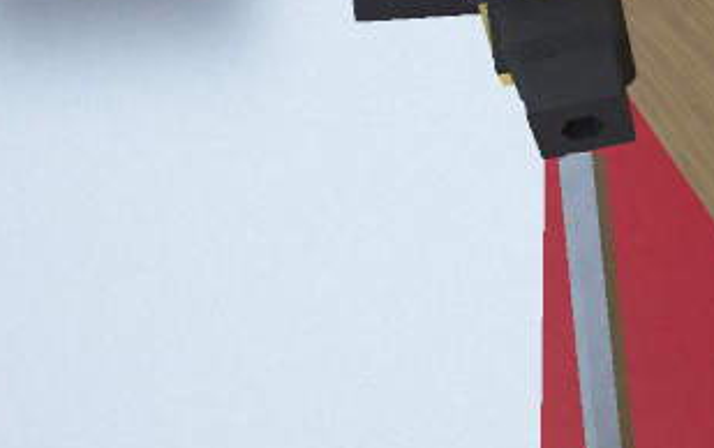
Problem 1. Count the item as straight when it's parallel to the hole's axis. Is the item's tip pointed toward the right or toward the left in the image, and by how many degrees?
Toward the right, 4.1°

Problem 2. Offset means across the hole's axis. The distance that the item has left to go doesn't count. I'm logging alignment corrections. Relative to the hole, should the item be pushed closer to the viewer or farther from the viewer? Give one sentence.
It should be pushed farther from the viewer.

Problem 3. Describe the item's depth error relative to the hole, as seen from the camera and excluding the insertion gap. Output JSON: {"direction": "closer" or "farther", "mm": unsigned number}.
{"direction": "closer", "mm": 7.0}

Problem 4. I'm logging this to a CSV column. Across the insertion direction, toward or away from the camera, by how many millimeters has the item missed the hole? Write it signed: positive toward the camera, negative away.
7.0

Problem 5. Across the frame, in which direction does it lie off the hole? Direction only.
left

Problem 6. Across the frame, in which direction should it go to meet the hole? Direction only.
right

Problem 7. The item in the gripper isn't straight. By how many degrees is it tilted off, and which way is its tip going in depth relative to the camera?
21.7°, tip toward the camera
